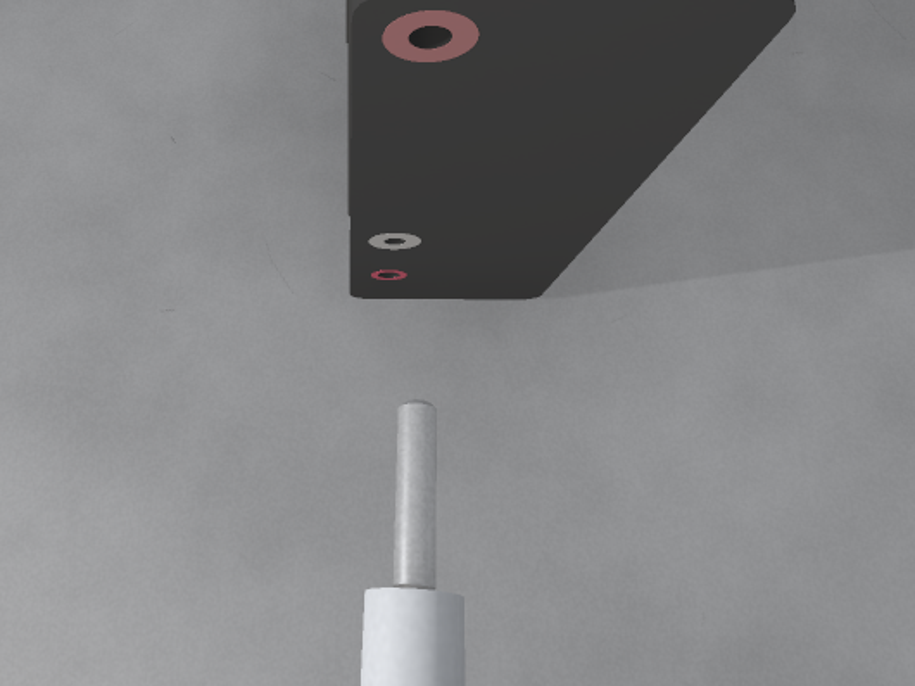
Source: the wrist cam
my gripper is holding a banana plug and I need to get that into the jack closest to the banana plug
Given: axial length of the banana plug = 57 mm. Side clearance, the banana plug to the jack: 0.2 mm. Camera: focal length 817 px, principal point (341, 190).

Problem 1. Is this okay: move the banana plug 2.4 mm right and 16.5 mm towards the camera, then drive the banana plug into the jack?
No. Tilt the banana plug's back end 2° right and 11° away from the camera, pivoting on its tip. Then make that move, and slide it straight in.
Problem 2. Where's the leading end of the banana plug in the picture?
(417, 403)
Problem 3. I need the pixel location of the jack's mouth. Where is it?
(430, 37)
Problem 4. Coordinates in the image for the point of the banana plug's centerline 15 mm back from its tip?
(414, 559)
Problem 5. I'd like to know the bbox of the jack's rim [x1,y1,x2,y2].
[408, 25, 452, 48]
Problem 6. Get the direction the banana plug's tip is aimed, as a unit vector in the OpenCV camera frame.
[0.07, -0.85, 0.52]
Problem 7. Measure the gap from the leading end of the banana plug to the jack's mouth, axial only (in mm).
34.0
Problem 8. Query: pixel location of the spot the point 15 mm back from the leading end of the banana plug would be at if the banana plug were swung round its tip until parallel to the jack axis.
(421, 560)
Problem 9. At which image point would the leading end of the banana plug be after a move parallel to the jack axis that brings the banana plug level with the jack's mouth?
(410, 112)
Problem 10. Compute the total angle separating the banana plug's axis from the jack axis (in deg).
11
